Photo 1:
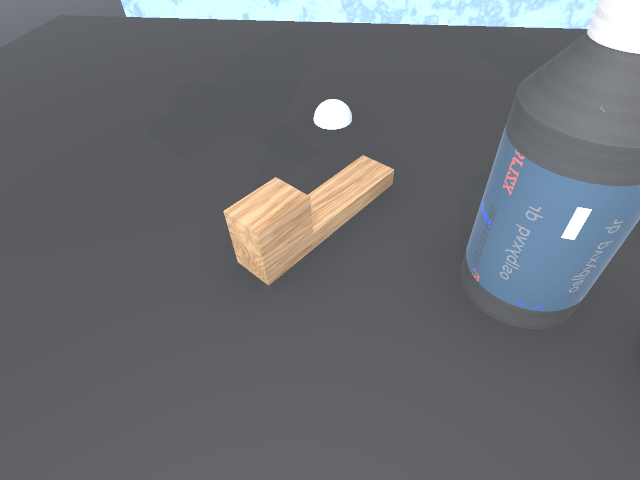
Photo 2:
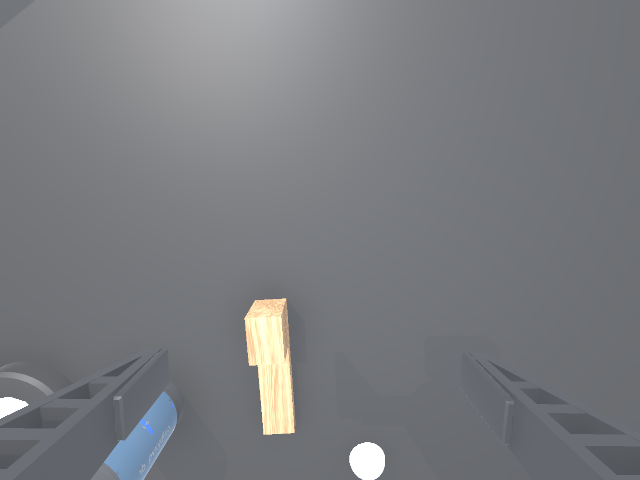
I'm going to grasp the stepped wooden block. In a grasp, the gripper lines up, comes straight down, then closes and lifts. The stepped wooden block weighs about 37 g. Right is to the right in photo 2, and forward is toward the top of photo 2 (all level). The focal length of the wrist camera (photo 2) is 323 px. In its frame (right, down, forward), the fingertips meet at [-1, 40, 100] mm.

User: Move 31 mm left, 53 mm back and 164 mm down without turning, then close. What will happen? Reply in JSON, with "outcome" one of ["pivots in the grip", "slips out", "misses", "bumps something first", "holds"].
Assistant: {"outcome": "holds"}
